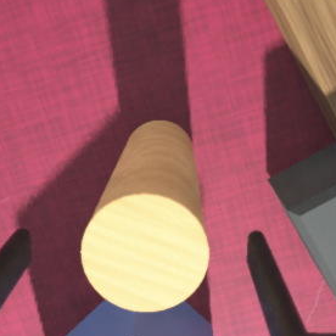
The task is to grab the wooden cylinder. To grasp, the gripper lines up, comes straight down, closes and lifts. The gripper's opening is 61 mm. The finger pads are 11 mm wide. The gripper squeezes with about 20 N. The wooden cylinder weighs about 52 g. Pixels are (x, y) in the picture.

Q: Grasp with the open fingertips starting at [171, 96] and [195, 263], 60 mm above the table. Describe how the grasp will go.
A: It's held firmly, and lifts cleanly.
